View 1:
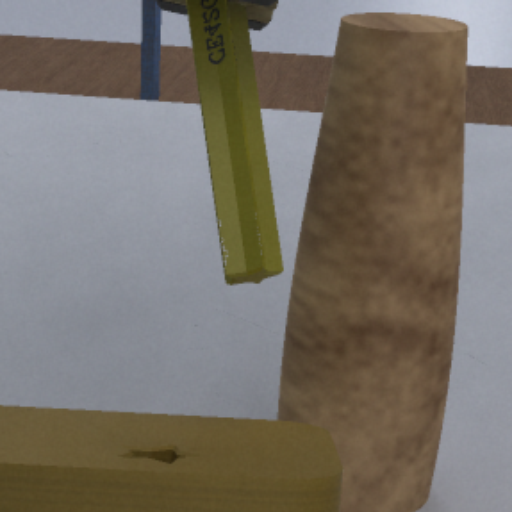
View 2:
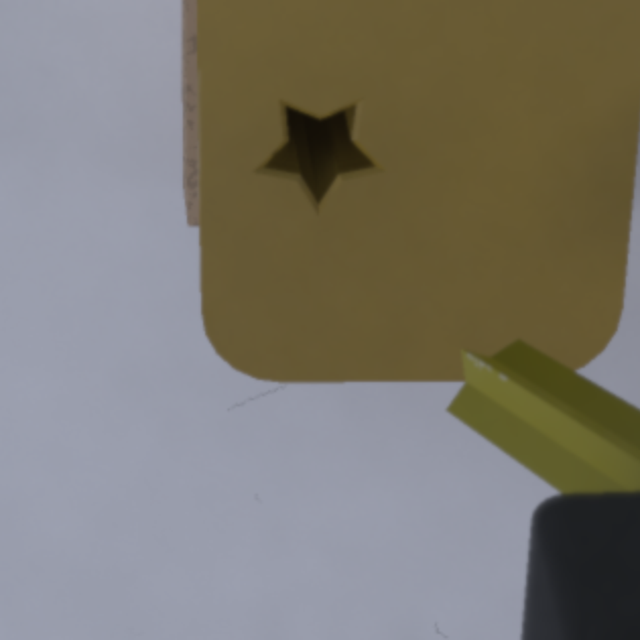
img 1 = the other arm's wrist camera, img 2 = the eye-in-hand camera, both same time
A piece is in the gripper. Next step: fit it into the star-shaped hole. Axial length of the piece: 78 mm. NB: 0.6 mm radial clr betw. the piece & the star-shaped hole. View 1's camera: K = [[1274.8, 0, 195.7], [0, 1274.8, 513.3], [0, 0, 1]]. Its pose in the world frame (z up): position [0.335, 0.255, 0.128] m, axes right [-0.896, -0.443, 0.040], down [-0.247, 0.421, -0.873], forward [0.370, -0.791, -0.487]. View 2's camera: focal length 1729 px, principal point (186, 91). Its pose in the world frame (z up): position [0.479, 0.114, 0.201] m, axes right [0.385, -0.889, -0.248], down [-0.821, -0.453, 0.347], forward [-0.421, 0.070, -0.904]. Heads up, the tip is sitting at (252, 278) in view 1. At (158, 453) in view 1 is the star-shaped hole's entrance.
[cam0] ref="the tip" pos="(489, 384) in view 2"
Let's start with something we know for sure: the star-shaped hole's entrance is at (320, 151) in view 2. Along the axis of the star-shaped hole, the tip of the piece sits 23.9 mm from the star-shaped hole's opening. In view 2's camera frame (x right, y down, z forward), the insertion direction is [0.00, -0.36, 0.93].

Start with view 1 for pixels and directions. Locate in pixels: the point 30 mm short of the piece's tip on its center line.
(223, 80)
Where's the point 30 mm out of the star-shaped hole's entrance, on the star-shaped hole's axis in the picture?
(167, 235)
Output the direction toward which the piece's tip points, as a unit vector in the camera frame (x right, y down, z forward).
[0.14, 0.99, -0.07]
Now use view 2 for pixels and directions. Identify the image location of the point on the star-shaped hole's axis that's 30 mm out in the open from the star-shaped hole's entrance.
(347, 295)
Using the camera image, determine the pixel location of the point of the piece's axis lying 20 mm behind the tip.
(613, 464)
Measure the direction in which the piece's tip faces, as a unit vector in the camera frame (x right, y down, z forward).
[-0.31, -0.15, 0.94]
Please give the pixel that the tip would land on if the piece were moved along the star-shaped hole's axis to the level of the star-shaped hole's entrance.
(449, 261)
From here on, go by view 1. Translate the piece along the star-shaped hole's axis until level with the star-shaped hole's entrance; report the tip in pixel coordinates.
(242, 439)
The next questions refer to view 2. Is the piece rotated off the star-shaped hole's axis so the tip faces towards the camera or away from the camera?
Away
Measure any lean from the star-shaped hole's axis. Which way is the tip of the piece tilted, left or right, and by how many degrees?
Left, 20 degrees
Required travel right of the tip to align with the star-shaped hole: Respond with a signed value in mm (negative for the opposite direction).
-9.6
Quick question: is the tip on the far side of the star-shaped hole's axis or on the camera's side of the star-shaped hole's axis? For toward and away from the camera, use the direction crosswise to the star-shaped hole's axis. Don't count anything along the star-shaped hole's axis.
Far side
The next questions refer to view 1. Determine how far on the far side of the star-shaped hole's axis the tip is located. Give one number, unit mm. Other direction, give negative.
13.0
